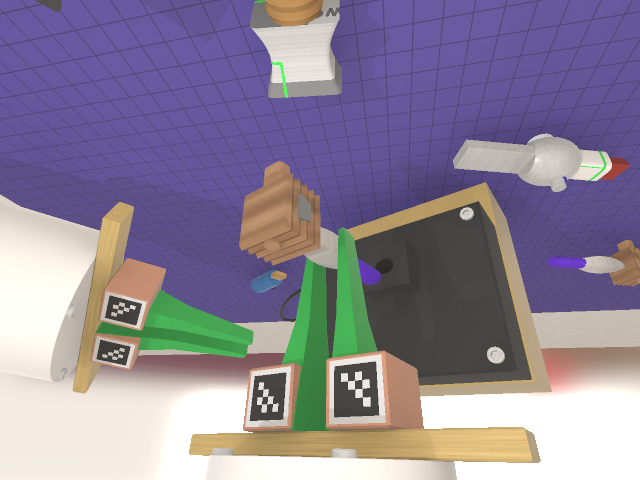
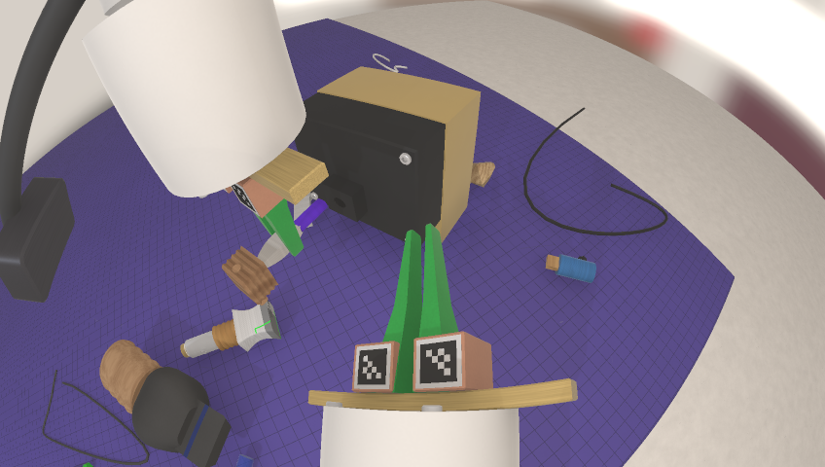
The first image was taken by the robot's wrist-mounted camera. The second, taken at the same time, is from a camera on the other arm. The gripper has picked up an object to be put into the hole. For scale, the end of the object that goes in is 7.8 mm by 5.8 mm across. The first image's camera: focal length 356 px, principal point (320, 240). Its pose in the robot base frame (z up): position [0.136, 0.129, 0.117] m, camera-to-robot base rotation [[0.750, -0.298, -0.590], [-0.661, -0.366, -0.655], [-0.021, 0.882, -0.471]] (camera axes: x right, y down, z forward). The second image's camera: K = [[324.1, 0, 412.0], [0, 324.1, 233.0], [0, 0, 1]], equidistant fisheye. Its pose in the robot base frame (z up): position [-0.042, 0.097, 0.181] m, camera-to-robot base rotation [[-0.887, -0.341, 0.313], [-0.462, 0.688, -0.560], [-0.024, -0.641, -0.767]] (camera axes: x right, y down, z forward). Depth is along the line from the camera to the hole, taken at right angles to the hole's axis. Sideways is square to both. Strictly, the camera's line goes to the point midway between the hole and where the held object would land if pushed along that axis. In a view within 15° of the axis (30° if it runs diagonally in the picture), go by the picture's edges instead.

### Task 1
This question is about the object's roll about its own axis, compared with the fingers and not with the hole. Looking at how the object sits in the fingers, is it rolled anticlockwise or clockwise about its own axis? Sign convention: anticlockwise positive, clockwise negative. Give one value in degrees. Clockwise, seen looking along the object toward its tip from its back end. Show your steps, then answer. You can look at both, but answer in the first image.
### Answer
Across its tip, its midline runs from (372, 271) to (373, 284)
Square in the fingers, that would run from (372, 271) to (373, 284)
So it's rolled about 0°
Final answer: 0

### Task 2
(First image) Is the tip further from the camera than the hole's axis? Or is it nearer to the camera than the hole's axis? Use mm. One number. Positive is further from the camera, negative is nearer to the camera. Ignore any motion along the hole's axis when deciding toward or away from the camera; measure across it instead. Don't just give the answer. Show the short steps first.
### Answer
The first image: tip at (372, 278), hole at (383, 266)
The second image: tip at (322, 203), hole at (339, 203)
Let g be the gap along the axis, d the offset away from the first image's camera, and s the offset downward in the first image
s ≈ 6.9 mm
In the first image it looks 0.7 mm out along the axis: 0.58 g + 0.82 d - 0.03 s = 0.7
In the second image it looks 6.8 mm out along the axis: 0.89 g + 0.02 d - 0.46 s = 6.8
Solving: g = 11.4 mm, d = -6.9 mm
Final answer: -6.9

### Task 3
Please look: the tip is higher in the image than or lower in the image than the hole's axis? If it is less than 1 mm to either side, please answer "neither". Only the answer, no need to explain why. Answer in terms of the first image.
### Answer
lower

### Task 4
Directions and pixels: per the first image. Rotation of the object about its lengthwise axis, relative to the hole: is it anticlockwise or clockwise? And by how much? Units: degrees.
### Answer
anticlockwise, 2°
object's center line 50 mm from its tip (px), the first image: (293, 228)
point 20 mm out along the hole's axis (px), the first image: (360, 249)
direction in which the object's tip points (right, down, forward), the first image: [0.60, 0.39, 0.70]
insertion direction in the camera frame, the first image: [0.60, 0.39, 0.70]
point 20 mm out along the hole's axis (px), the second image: (316, 225)
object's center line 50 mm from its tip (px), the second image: (257, 267)
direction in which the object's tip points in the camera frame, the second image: [0.53, -0.66, 0.54]
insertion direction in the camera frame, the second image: [0.53, -0.66, 0.54]
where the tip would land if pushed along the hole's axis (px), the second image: (335, 190)
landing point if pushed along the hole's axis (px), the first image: (385, 286)
